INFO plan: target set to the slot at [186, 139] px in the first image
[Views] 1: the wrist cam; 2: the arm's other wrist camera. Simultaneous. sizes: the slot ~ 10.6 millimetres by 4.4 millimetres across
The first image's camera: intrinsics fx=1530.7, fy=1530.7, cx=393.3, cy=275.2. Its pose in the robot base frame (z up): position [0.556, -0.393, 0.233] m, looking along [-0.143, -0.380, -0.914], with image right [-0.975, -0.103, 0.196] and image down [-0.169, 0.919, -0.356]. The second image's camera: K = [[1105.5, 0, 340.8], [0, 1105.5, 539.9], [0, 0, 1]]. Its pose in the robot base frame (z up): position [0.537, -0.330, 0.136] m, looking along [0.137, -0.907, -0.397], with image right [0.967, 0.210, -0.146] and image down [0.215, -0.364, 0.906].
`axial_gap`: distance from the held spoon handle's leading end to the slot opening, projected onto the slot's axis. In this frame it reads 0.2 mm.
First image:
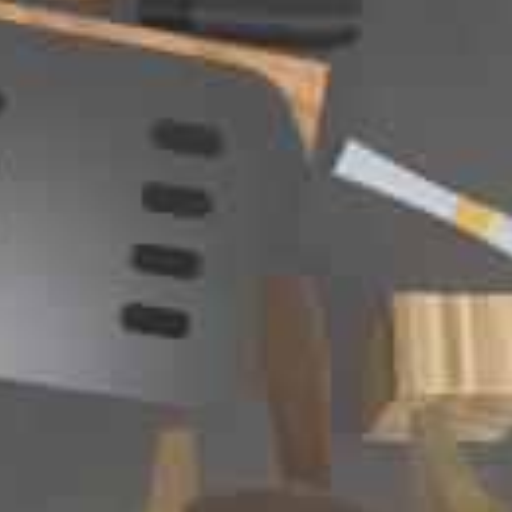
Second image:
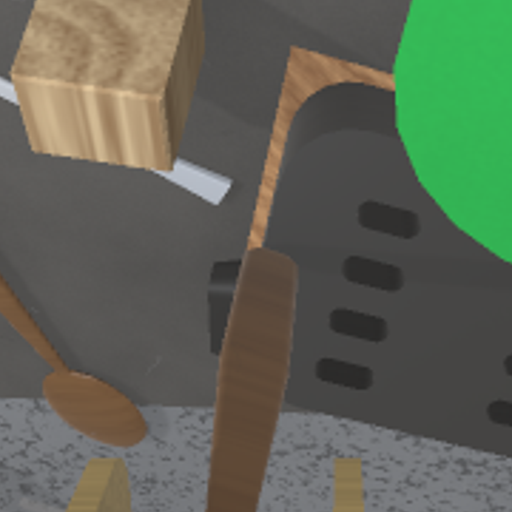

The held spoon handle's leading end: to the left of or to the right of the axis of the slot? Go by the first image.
Right

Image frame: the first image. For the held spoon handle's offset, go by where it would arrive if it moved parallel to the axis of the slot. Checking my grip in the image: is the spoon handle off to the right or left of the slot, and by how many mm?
Right, 12.8 mm

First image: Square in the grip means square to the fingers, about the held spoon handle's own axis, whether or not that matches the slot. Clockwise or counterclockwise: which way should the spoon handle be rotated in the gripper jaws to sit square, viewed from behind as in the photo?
Counterclockwise

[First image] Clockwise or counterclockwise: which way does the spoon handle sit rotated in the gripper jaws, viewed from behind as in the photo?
Clockwise

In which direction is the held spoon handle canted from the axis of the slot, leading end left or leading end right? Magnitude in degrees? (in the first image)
0°

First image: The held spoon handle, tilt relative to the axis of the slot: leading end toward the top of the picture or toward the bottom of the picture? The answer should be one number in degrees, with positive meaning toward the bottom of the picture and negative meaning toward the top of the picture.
0

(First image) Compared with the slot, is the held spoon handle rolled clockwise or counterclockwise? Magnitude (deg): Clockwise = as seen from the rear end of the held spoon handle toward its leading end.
4° clockwise

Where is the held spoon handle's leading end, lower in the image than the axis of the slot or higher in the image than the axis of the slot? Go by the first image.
Lower

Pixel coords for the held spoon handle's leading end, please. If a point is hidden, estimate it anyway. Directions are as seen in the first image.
(279, 273)

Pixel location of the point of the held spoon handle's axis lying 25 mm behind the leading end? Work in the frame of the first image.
(285, 317)

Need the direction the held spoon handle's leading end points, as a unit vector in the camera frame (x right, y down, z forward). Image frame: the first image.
[-0.10, -0.23, 0.97]

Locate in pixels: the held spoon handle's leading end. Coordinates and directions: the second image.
(272, 255)

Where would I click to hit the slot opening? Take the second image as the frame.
(344, 373)

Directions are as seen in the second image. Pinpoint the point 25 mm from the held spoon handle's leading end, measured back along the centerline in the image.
(263, 312)

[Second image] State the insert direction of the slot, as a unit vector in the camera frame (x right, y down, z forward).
[0.00, -0.54, 0.84]

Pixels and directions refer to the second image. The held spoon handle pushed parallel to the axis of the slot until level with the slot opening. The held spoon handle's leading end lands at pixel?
(272, 255)

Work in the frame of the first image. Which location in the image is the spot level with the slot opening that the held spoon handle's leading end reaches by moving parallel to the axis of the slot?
(279, 272)
